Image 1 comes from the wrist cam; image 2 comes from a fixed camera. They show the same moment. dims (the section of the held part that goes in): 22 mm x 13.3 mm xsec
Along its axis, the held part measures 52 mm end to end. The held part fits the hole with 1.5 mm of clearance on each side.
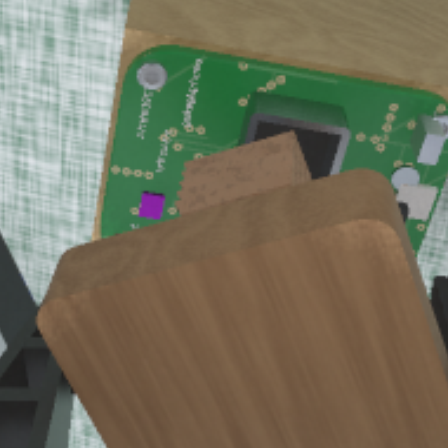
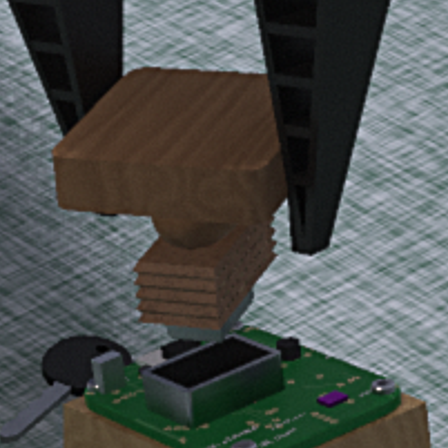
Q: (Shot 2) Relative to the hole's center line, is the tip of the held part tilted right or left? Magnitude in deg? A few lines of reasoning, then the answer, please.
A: Tip at (211, 320)
50 mm back along its center line: (194, 123)
If it were straight, that would be at (183, 118)
The difference has a component of 10.7 px right
At about 4.42 px/mm, that's 10.7 / 4.42 = 2.4 mm
Its rear end leans asin(2.4 / 50) = 3° that way, so its tip points left
Answer: left, 3°

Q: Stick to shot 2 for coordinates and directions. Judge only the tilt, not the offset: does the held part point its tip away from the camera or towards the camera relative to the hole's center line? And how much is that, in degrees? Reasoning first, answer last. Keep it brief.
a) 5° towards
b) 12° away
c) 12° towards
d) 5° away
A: If it were straight, the held part would be seen about 68° from end-on
It's seen about 63° from end-on
Its rear end leans 68 - 63 = 5° towards the camera, so its tip points away from the camera
Answer: d

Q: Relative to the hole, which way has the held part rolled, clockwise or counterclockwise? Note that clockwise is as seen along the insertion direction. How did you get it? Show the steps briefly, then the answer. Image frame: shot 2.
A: Across its tip, its midline runs from (186, 318) to (236, 322)
Matched to the hole, that would run from (195, 312) to (227, 328)
So it's rolled about 32° counterclockwise
Answer: counterclockwise

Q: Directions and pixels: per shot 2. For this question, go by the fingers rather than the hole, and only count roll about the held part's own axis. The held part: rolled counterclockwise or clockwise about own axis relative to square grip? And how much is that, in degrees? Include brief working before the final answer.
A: Across its tip, its midline runs from (186, 318) to (236, 322)
Square in the fingers, that would run from (191, 313) to (231, 326)
So it's rolled about 21° counterclockwise
Answer: counterclockwise, 21°

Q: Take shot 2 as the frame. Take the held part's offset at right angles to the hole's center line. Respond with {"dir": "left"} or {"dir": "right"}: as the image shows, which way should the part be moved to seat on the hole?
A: {"dir": "left"}

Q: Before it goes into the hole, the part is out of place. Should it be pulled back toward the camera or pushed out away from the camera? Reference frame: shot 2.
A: Pushed out

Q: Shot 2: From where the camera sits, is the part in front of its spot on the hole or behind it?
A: in front
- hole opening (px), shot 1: (285, 182)
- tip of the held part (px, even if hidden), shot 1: (276, 213)
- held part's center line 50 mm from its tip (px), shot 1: (265, 398)
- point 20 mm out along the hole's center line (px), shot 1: (292, 240)
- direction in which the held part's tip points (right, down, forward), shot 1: [0.09, -0.51, 0.86]
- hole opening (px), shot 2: (210, 362)
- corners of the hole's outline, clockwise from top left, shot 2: (148, 371), (231, 336), (273, 352), (188, 389)
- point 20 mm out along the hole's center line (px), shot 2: (199, 284)
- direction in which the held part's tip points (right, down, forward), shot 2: [0.12, 0.84, 0.52]
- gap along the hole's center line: 11.3 mm
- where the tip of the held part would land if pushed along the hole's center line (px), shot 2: (217, 364)
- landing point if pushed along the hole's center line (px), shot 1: (273, 182)
